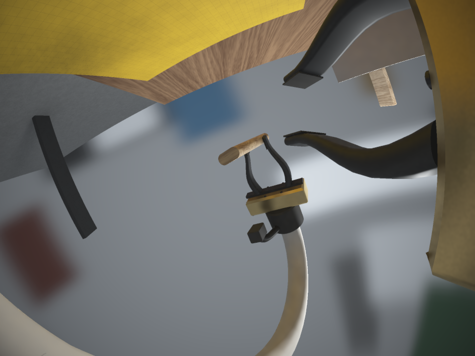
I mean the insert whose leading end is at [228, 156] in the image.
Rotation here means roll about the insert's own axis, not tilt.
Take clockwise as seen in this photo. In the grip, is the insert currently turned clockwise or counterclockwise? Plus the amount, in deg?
Counterclockwise, 12°
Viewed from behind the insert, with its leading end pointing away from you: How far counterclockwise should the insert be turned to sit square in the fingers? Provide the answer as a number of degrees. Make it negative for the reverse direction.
12
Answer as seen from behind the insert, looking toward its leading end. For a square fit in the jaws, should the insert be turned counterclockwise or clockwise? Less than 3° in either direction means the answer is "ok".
Counterclockwise
